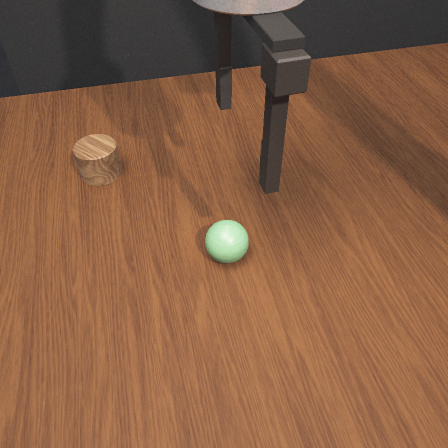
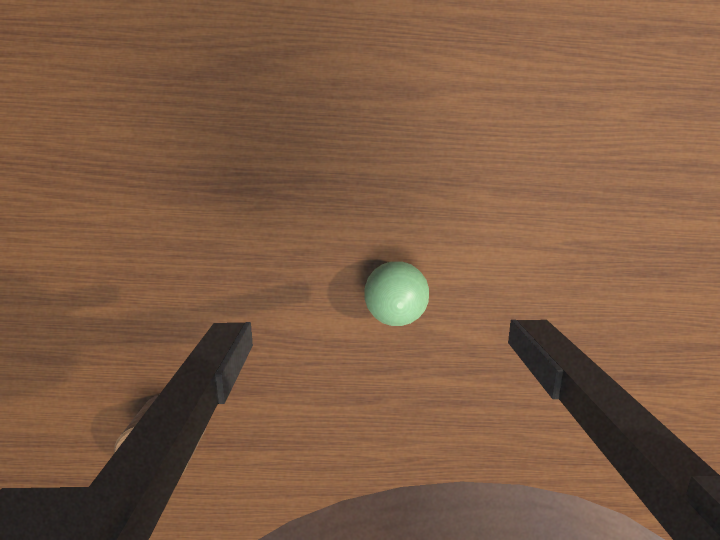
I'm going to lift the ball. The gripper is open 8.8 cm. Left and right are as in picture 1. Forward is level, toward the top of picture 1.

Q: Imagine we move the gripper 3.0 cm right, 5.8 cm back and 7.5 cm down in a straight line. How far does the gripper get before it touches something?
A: All the way
